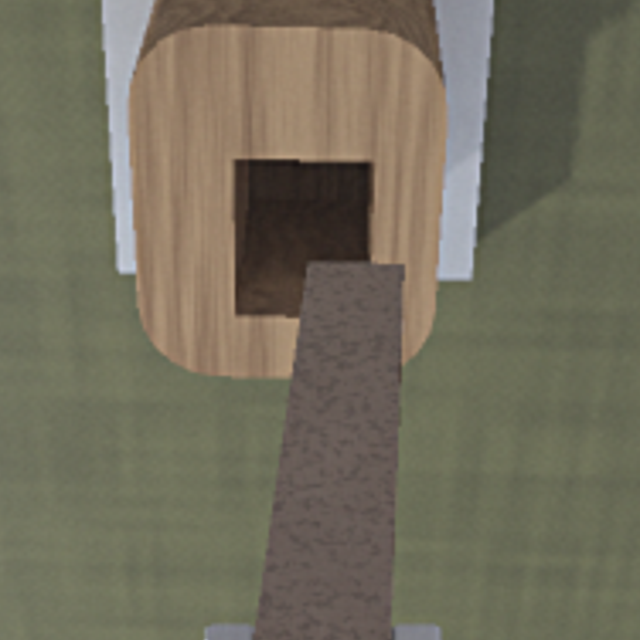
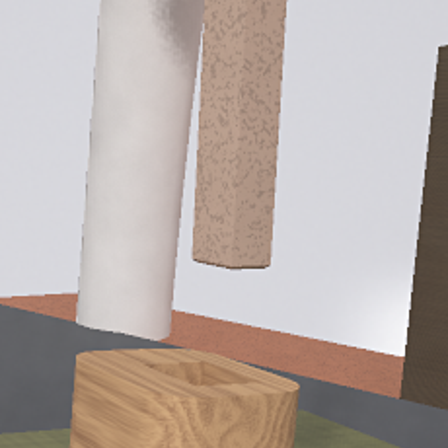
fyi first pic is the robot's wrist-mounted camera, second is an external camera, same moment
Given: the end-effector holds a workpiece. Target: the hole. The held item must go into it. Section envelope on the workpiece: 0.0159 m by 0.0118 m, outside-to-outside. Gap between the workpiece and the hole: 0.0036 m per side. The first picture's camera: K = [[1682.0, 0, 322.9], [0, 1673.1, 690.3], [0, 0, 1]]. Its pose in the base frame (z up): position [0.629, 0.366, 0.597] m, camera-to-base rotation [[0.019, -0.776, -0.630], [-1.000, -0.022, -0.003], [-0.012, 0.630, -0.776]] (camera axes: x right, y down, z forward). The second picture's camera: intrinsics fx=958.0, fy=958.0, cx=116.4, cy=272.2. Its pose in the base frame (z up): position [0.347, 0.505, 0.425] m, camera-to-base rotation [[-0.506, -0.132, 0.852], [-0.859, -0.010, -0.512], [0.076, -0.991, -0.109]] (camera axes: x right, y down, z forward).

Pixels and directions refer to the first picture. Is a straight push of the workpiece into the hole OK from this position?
Not yet. Tilt the workpiece's back end 2° right, pivoting on its tip. Shift the workpiece 7 mm left. Then slide it straight in.

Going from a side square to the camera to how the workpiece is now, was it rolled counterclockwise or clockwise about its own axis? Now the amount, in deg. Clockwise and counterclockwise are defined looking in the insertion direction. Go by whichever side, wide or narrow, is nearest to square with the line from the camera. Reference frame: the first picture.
counterclockwise, 4°

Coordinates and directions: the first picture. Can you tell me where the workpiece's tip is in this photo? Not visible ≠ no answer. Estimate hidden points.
(355, 319)

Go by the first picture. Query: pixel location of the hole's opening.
(303, 241)

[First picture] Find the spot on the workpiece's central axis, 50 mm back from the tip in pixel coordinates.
(336, 540)

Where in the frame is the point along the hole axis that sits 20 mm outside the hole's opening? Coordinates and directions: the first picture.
(300, 306)

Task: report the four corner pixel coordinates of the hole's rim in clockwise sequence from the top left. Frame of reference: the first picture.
(233, 158), (375, 161), (369, 319), (235, 316)

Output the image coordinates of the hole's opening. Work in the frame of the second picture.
(201, 373)

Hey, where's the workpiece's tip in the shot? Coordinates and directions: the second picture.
(230, 265)

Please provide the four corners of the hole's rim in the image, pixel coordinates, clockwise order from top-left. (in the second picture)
(142, 364), (205, 361), (262, 382), (196, 386)

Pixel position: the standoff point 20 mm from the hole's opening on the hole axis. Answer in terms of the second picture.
(208, 291)

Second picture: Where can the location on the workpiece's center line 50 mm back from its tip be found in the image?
(242, 55)

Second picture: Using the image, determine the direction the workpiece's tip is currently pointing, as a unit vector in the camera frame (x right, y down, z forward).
[-0.04, 0.99, 0.13]

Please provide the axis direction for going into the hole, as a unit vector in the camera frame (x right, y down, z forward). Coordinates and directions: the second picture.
[-0.08, 0.99, 0.11]

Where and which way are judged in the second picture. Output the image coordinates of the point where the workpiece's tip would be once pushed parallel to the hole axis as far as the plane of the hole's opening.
(220, 370)

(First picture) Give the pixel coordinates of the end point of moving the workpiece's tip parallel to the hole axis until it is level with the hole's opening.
(355, 232)
